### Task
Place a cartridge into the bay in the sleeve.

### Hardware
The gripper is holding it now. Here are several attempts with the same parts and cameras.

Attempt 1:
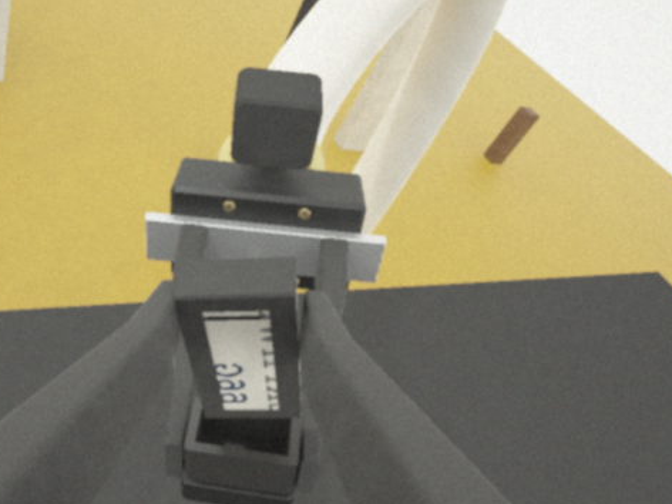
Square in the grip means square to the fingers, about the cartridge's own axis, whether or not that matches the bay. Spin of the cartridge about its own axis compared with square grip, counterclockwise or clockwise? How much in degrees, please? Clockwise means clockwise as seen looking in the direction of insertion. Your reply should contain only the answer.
Counterclockwise, 0.1°

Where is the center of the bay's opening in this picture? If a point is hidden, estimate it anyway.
(244, 429)

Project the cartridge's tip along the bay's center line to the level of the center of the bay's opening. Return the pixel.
(251, 420)

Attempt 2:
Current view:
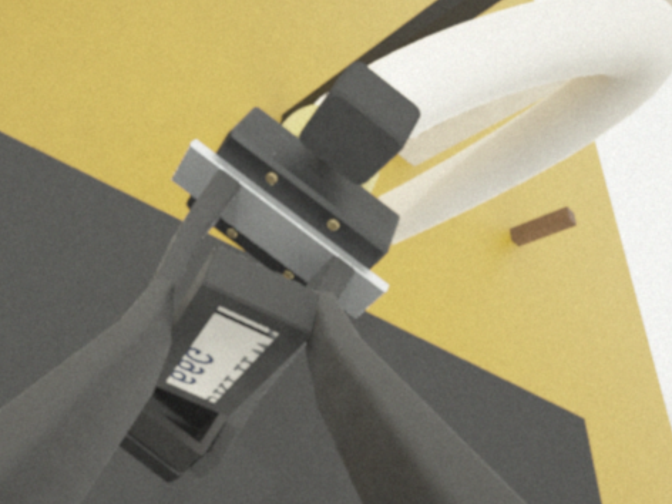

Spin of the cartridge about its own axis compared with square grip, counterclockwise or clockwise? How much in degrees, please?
Clockwise, 10.7°

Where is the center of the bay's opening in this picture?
(174, 399)

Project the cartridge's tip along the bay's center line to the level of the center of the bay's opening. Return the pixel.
(178, 394)

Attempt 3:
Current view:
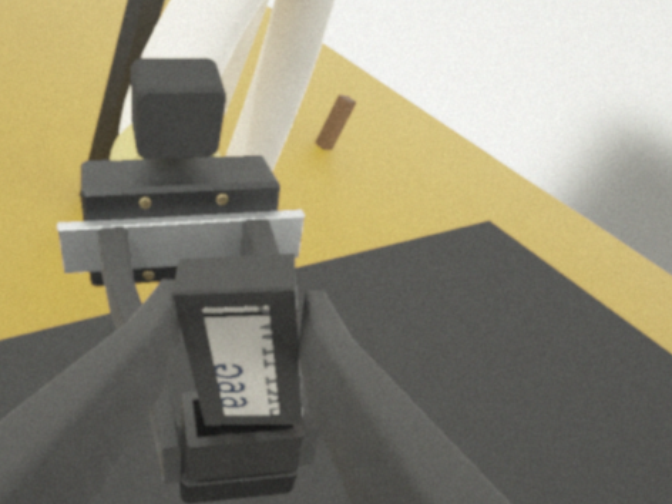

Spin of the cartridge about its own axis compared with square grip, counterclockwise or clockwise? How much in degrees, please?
0.0°

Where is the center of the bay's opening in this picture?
(242, 413)

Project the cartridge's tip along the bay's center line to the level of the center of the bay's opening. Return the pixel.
(253, 412)

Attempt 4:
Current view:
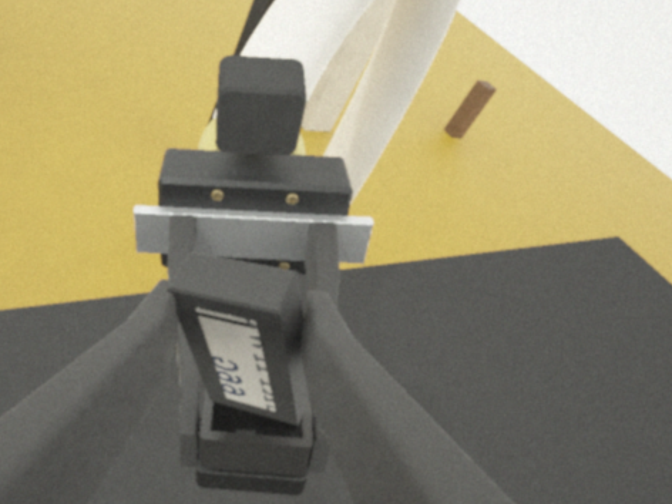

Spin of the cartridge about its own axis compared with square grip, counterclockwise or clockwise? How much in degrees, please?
Clockwise, 18.3°

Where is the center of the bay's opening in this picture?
(257, 415)

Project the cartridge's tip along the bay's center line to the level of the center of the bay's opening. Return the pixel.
(257, 415)

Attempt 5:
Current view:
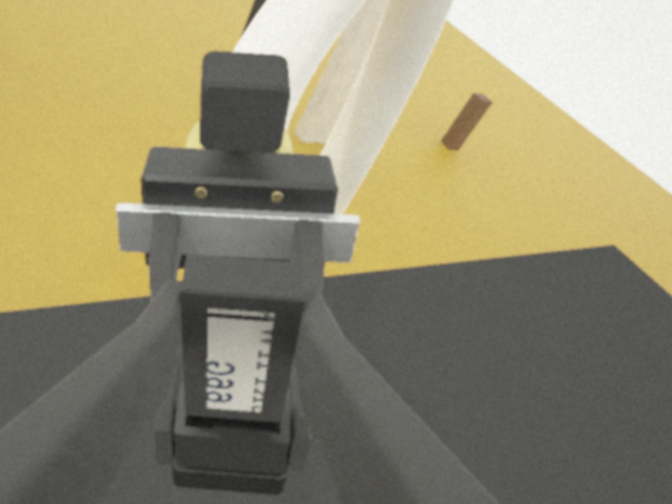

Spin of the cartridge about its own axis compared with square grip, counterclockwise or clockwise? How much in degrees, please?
0.0°

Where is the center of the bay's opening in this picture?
(233, 410)

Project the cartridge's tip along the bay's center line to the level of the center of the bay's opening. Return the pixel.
(233, 410)

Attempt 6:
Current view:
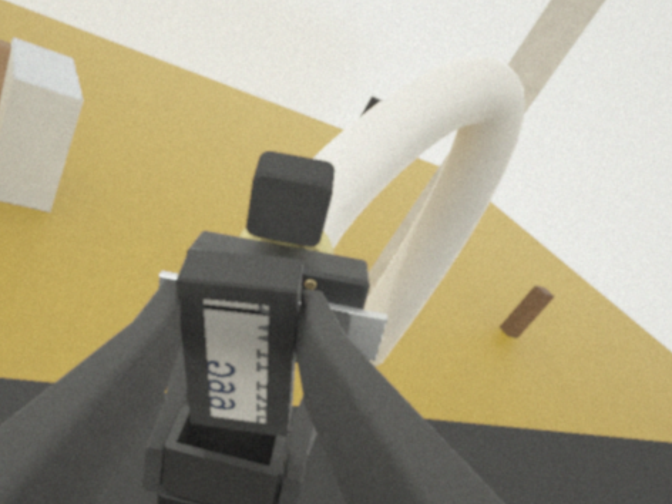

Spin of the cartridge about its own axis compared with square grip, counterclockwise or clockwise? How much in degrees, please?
Clockwise, 7.3°

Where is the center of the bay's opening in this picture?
(227, 438)

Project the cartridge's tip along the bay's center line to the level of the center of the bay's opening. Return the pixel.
(238, 441)

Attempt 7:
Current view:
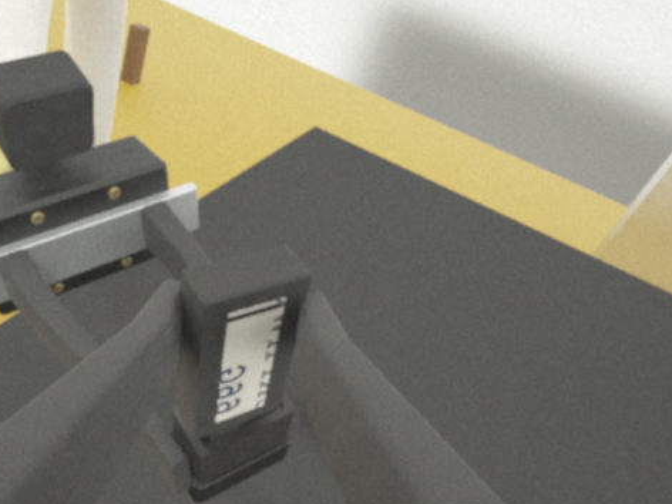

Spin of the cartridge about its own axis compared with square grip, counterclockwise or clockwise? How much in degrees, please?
Counterclockwise, 30.6°

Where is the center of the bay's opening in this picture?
(234, 408)

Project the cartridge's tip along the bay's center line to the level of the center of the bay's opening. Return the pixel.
(226, 421)

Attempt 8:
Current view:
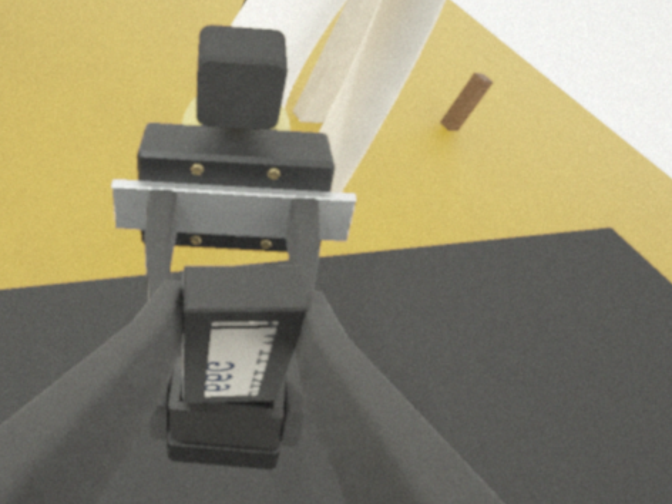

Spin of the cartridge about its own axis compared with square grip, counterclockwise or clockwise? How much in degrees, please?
Counterclockwise, 8.0°

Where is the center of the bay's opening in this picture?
(227, 386)

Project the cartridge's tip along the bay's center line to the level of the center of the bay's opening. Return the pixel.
(228, 386)
